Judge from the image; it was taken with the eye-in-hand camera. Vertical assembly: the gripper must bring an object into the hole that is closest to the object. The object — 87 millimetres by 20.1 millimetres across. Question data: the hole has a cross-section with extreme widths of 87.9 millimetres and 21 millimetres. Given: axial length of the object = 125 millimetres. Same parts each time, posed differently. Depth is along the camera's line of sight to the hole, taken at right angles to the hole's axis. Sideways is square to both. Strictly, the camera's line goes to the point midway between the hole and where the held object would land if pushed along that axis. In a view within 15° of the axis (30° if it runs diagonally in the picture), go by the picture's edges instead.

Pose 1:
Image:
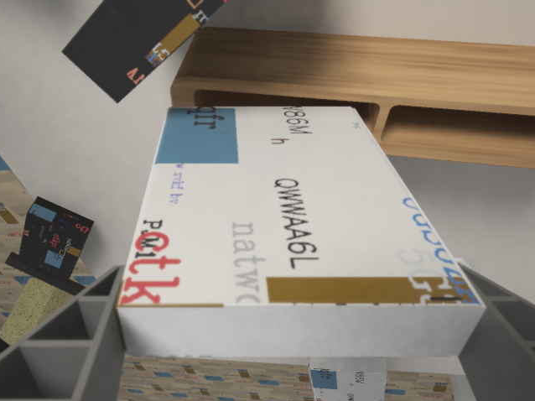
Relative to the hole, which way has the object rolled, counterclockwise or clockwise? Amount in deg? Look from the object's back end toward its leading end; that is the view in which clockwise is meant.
0 deg
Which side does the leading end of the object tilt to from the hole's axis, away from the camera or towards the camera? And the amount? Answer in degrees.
Away, 13 deg
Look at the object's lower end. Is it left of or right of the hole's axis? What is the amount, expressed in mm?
Left, 10.2 mm
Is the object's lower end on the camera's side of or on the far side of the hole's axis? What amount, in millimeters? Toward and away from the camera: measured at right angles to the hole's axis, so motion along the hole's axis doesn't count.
Far side, 1.1 mm
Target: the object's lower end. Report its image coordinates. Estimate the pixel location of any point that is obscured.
(259, 127)
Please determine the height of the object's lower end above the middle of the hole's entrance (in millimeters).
10.6 mm

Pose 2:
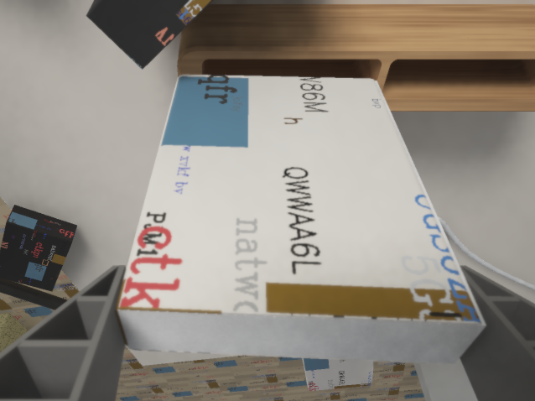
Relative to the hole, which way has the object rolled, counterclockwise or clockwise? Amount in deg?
0 deg
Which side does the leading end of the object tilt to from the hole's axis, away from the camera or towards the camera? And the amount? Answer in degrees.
Away, 3 deg
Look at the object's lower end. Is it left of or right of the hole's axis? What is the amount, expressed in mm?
Left, 8.7 mm
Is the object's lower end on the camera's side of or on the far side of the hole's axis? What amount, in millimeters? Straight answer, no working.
Camera's side, 8.0 mm
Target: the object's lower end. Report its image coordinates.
(274, 98)
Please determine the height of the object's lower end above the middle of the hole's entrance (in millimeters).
26.6 mm

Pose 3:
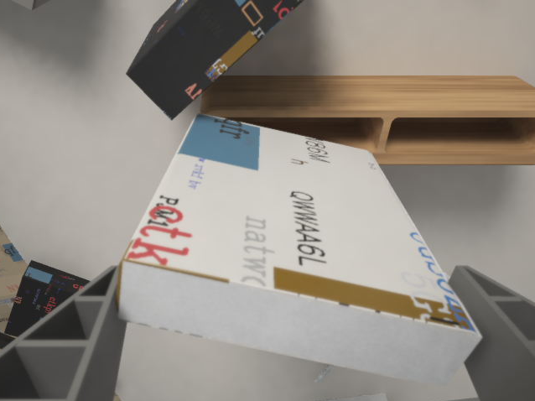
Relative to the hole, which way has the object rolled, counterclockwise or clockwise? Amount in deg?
Clockwise, 11 deg
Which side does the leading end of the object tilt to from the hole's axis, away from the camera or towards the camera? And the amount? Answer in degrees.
Away, 8 deg
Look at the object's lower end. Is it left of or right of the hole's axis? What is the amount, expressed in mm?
Left, 12.9 mm
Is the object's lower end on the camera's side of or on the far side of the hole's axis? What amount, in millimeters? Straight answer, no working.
Camera's side, 10.2 mm
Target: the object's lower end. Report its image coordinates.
(278, 151)
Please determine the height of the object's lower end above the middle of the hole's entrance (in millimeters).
29.2 mm
